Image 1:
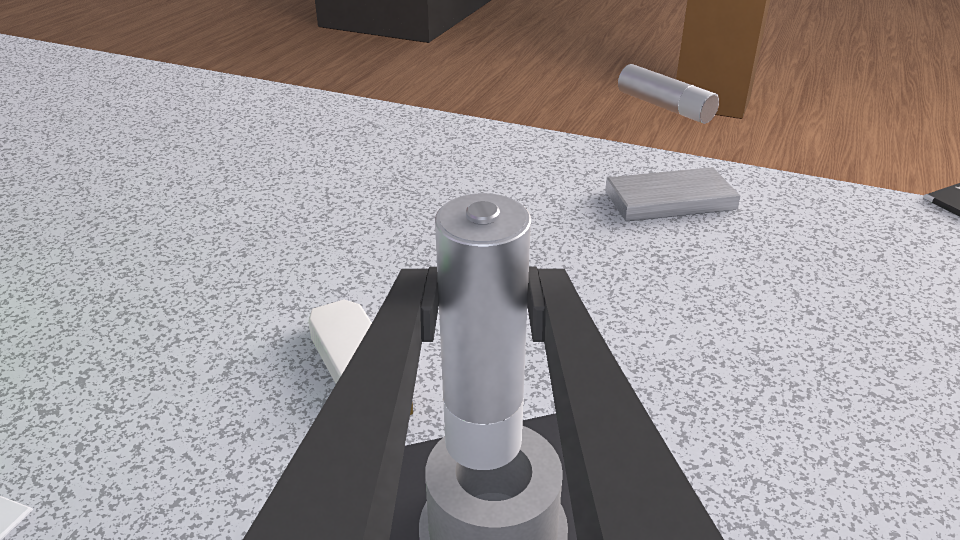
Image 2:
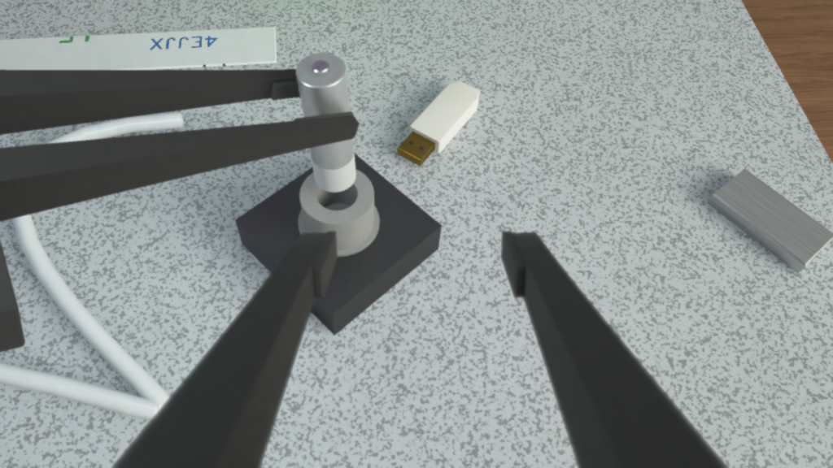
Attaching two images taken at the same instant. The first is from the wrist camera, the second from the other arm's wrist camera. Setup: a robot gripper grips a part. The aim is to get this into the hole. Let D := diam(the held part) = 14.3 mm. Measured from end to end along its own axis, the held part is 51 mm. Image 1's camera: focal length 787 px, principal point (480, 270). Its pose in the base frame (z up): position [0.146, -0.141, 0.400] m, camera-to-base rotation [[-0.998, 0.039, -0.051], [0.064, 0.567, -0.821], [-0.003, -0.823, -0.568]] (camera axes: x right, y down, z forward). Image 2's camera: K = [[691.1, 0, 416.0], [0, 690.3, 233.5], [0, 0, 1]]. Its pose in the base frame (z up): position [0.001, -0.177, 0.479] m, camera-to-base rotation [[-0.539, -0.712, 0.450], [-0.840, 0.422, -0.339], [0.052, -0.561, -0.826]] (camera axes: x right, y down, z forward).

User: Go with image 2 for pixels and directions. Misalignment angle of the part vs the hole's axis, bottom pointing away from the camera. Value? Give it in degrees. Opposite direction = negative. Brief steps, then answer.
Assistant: If it were straight, the part would be seen about 39° from end-on
It's seen about 38° from end-on
Its tail end leans 39 - 38 = 1° toward the camera, so its bottom points away from the camera
=> 1

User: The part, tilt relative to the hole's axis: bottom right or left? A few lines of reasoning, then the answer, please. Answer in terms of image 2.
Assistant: Bottom at (335, 176)
50 mm back along its center line: (320, 69)
If it were straight, that would be at (327, 66)
The difference has a component of 6.9 px left
At about 3.51 px/mm, that's 6.9 / 3.51 = 2.0 mm
Its tail end leans asin(2.0 / 50) = 2° that way, so its bottom points right
=> right
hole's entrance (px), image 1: (493, 470)
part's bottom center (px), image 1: (483, 440)
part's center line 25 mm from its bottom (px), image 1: (483, 341)
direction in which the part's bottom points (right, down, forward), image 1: [0.00, 0.80, 0.60]
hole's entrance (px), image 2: (337, 193)
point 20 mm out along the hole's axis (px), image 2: (334, 157)
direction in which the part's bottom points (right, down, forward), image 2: [-0.01, 0.55, 0.84]
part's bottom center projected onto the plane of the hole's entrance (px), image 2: (336, 189)
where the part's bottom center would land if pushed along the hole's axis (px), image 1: (483, 467)

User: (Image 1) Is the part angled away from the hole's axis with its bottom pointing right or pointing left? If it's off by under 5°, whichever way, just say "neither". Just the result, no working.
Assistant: neither

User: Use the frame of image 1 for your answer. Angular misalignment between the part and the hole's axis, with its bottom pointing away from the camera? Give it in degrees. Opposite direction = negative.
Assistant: 2
